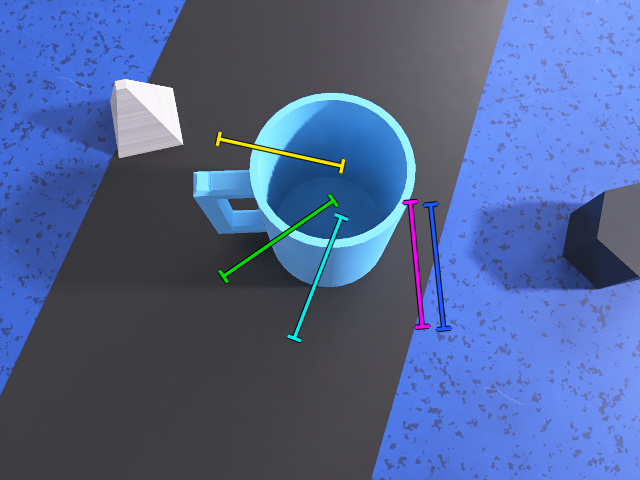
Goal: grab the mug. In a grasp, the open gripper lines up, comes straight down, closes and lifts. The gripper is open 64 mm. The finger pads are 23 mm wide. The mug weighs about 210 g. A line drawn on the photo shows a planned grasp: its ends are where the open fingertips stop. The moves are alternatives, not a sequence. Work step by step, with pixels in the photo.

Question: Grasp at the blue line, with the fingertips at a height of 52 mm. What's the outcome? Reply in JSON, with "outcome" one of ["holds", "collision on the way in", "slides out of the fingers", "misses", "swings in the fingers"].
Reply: Open fingertips: (430, 204) and (443, 328)
Way in: clear.
Between the pads: nothing. They close 5 mm to the side of it.
Answer: {"outcome": "misses"}

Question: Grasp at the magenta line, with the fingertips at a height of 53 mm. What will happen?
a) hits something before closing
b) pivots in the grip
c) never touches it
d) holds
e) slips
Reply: Open fingertips: (410, 202) and (422, 326)
Way in: a finger hits the mug at (406, 169).
Answer: a
